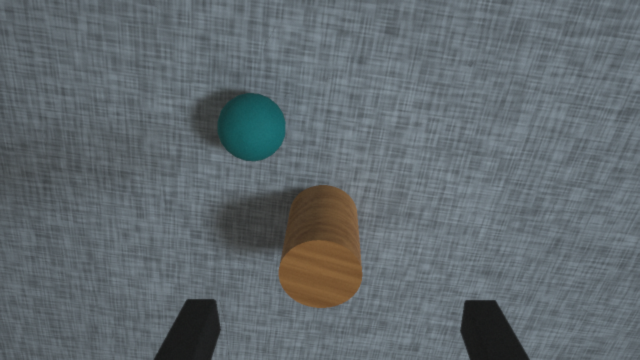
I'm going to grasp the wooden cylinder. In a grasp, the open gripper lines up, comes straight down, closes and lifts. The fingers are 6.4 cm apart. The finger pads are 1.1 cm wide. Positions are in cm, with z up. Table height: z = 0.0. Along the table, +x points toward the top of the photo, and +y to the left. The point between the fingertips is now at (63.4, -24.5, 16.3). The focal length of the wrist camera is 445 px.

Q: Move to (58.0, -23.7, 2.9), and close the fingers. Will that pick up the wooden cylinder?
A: Yes

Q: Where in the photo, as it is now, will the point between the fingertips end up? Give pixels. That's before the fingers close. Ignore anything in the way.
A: (323, 224)
